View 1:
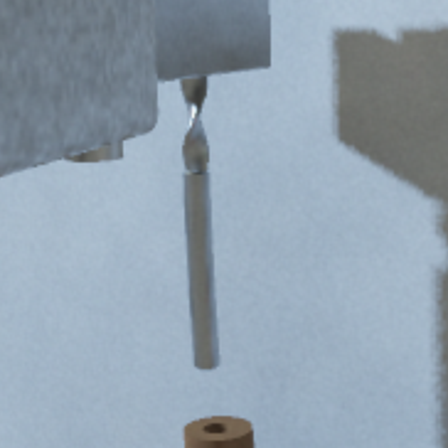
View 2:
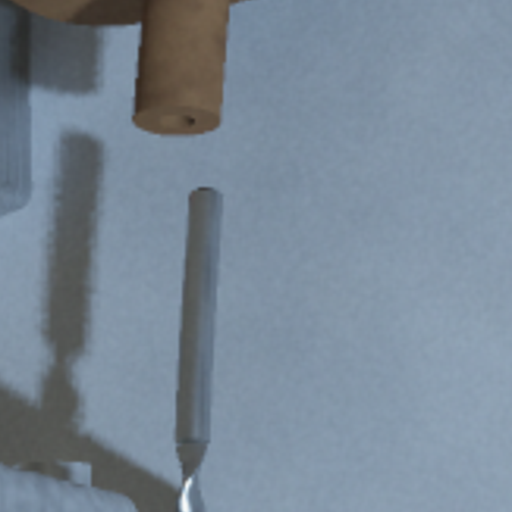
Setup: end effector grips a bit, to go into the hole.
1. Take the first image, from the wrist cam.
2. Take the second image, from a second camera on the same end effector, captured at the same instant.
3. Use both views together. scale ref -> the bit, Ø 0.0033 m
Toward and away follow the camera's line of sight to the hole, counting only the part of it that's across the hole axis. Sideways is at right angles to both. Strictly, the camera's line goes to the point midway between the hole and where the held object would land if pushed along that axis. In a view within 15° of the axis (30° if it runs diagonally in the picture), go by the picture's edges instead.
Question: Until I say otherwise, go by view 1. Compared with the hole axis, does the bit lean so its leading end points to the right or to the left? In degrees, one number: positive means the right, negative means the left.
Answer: -1
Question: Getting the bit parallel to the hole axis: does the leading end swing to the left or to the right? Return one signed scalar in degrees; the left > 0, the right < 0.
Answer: -1
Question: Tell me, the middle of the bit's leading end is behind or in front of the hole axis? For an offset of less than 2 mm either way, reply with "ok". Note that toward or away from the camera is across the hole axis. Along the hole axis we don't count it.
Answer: Behind
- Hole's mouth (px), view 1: (217, 428)
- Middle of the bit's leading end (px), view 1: (207, 367)
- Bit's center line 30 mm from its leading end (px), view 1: (194, 123)
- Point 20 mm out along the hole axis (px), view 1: (203, 268)
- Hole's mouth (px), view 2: (176, 121)
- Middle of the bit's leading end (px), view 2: (206, 191)
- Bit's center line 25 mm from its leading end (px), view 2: (191, 449)
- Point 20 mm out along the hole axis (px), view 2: (165, 322)
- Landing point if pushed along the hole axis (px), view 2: (210, 125)
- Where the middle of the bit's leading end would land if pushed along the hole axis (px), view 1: (212, 418)
